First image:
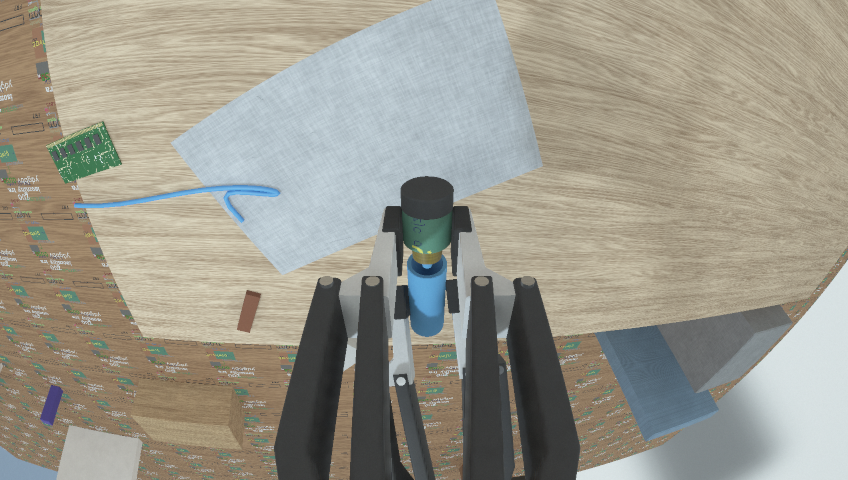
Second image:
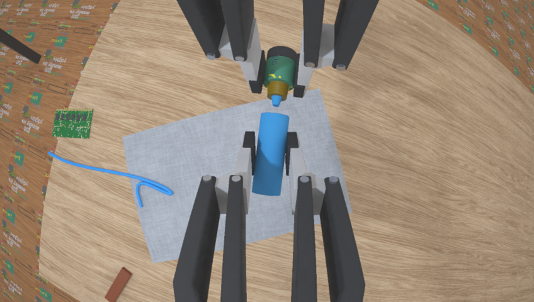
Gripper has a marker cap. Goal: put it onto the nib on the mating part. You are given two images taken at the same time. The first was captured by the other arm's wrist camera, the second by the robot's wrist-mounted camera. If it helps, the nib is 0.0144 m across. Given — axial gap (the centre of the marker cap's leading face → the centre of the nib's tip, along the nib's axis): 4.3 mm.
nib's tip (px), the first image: x=427, y=265
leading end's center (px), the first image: x=427, y=263
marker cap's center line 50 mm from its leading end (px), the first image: x=427, y=320
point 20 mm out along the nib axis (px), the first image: x=427, y=296
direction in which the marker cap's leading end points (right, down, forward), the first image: [0.00, -0.70, -0.72]
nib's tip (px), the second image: x=275, y=105
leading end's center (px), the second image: x=275, y=115
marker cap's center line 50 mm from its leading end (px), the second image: x=266, y=189
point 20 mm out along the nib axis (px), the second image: x=272, y=135
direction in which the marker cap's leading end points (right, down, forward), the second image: [0.12, -0.99, 0.02]
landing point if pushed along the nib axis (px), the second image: x=275, y=109
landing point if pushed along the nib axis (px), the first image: x=427, y=256

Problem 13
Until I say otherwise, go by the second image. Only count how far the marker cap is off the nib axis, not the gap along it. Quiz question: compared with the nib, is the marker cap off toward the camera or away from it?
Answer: Away from it

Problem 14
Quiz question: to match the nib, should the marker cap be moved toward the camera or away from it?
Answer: Toward it

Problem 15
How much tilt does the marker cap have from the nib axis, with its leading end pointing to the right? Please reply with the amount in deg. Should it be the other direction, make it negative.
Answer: -1

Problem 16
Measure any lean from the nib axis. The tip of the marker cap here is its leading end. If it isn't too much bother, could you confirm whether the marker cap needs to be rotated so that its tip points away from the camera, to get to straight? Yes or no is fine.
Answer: Yes

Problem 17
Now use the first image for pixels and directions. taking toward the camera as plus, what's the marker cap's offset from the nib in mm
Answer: -7 mm

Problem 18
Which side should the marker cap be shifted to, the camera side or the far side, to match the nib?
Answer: The camera side, 7 mm.
